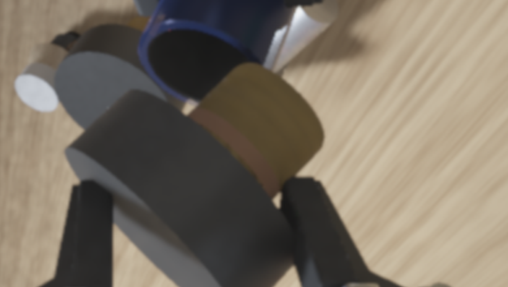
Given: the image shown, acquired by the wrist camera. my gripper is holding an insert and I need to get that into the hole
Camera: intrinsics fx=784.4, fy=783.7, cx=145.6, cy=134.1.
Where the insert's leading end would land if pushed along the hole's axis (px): (287, 87)
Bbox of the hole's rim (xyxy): [149, 30, 255, 105]
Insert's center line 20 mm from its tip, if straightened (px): (257, 170)
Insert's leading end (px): (280, 105)
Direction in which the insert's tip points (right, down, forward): [0.70, -0.67, 0.24]
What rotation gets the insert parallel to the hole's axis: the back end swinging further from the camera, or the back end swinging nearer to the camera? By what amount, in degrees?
13° nearer
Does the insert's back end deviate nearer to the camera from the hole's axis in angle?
No
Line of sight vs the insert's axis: 68°
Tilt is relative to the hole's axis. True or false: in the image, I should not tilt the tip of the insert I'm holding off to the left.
False
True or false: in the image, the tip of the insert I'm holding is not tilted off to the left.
True
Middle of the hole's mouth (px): (201, 69)
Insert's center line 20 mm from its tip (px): (226, 159)
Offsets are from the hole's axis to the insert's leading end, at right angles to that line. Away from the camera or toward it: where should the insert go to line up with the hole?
Away from it
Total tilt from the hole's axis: 26°
